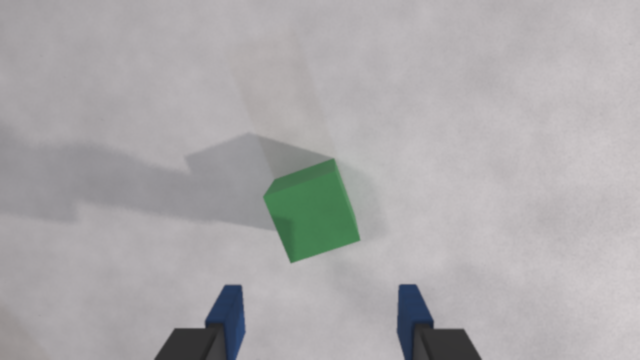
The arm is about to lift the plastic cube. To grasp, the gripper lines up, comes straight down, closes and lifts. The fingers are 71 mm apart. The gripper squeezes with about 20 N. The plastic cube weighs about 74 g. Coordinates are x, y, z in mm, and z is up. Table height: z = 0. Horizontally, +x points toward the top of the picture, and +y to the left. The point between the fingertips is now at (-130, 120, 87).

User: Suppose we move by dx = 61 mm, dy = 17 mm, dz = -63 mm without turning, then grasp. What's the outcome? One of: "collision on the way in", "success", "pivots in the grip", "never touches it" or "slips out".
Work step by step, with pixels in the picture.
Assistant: Open fingertips: (236, 157) and (353, 156)
Their height above the table: 25 mm
Way in: clear.
The fingers overlap it by 19 mm from their tips.
They meet a corner or a slope.
That's too steep for friction to hold.
Answer: slips out

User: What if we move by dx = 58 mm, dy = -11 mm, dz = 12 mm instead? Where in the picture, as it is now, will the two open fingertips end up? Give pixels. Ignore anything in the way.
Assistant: (258, 197) and (440, 195)

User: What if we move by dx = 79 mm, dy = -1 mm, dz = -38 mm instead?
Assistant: (256, 130) and (393, 128)
